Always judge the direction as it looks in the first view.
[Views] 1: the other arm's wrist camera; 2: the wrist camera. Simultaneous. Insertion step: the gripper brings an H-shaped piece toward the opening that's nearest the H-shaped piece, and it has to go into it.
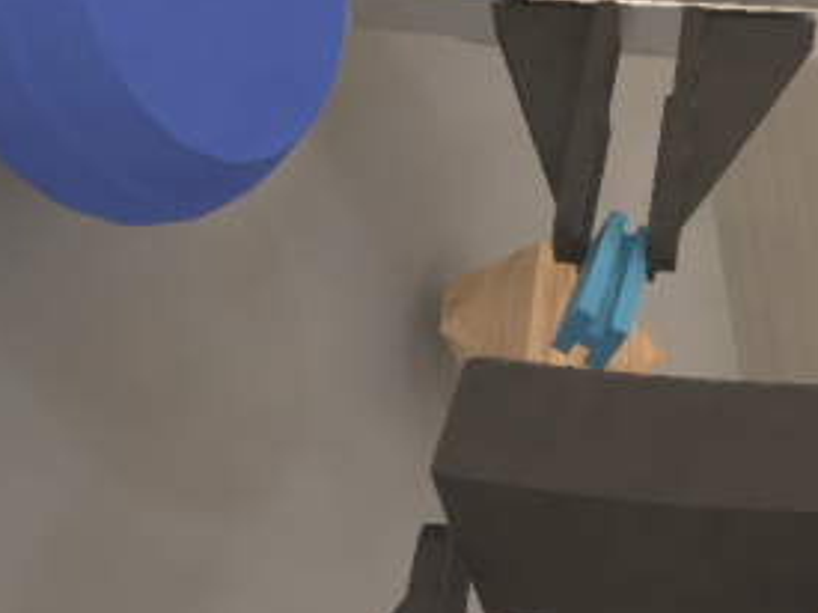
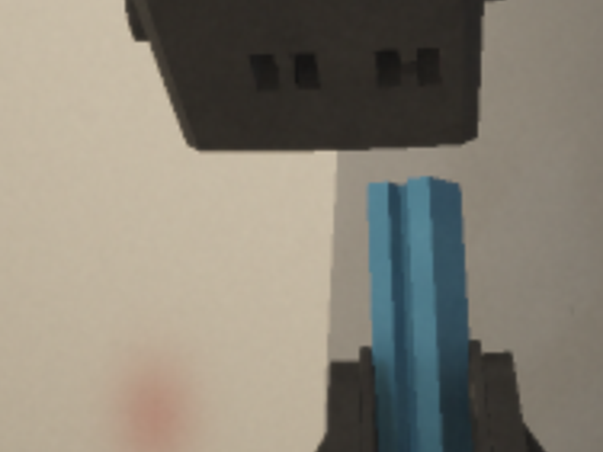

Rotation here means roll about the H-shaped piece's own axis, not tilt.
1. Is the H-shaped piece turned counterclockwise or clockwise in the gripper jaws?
clockwise
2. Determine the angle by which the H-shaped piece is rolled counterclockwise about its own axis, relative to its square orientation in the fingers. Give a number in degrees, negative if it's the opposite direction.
-29
